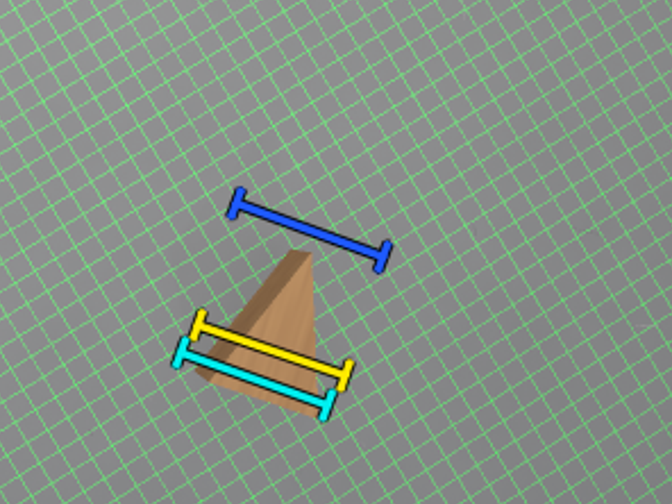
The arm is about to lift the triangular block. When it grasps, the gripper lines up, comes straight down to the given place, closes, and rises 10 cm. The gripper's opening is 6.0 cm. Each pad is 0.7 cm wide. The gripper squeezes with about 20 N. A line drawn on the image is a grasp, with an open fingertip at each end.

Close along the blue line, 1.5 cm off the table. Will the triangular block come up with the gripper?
No.
